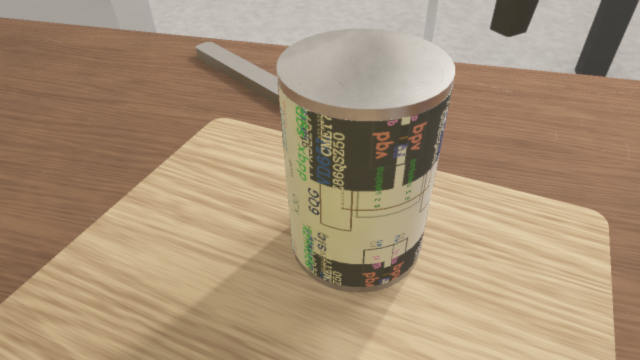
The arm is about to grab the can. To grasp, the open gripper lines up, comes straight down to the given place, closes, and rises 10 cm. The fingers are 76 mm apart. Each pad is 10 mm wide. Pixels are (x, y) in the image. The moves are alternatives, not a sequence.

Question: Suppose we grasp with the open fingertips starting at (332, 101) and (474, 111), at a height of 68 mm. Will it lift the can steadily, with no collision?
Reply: No

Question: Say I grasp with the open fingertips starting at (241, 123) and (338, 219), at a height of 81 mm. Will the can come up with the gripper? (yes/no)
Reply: no
